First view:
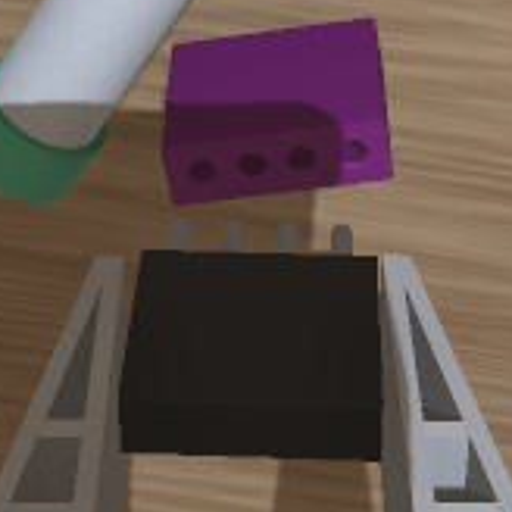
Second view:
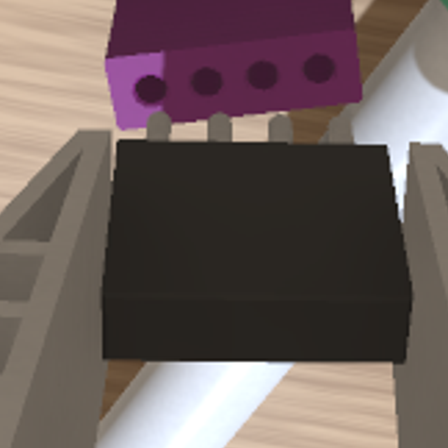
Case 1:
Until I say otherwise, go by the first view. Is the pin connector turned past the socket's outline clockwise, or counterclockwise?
clockwise
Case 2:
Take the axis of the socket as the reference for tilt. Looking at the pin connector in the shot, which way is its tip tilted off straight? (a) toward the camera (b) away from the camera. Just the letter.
b
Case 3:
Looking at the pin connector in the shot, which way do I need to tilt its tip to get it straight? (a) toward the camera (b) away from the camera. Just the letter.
a
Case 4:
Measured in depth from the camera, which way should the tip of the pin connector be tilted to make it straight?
Toward the camera
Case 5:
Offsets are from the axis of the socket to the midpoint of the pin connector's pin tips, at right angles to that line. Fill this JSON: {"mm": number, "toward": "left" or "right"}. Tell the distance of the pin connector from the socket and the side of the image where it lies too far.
{"mm": 1.4, "toward": "left"}
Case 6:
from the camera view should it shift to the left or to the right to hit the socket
to the right
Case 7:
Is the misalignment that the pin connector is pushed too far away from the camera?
Yes
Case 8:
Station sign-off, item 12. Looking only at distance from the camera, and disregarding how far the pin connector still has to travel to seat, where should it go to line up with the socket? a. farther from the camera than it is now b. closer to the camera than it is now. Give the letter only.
b
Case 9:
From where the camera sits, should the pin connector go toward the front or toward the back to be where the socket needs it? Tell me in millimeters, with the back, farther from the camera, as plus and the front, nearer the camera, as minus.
-0.9 mm
